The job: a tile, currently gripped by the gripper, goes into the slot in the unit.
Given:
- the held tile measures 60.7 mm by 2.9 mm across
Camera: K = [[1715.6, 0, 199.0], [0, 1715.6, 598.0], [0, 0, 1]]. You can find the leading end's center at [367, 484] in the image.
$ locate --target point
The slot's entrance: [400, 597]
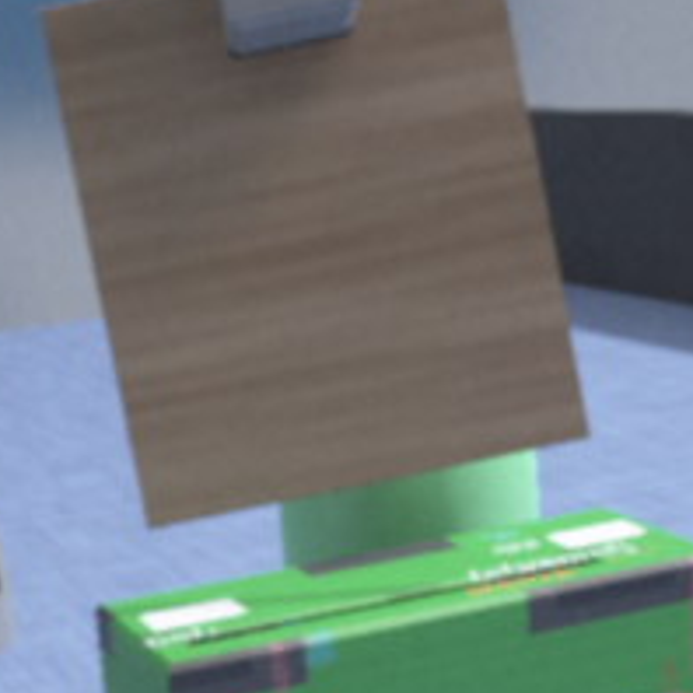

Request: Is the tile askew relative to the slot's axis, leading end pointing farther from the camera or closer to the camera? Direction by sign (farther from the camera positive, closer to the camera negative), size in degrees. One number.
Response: -14
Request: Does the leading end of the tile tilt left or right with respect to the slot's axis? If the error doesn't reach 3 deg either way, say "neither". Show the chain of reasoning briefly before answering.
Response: Leading end at [367, 484]
50 mm back along its center line: [293, 117]
If it were straight, that would be at [348, 100]
The difference has a component of 58.3 px left
At about 7.74 px/mm, that's 58.3 / 7.74 = 7.5 mm
Its rear end leans asin(7.5 / 50) = 9° that way, so its leading end points right
Answer: Right
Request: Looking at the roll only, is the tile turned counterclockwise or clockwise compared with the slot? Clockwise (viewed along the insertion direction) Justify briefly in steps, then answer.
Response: Across its leading end, its midline runs from [148, 530] to [589, 438]
Matched to the slot, that would run from [158, 529] to [560, 443]
So it's rolled about 20° clockwise
Answer: Clockwise
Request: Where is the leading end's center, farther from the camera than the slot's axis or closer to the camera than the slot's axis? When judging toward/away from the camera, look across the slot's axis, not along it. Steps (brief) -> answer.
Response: Leading end at [367, 484], slot at [400, 597]
Gap along the axis ≈ 14.1 mm
Pushed straight in, it lands at [372, 583]
Its miss has a component of 15.1 px farther from the camera
Scale that way ≈ 2.31 px/mm
Offset = 15.1 / 2.31 = 6.5 mm
Answer: Farther
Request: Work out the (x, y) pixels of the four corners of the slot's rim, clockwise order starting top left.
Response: [182, 637], [588, 555], [602, 560], [191, 644]
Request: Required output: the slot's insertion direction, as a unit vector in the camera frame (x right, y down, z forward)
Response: [0.08, 0.95, 0.31]
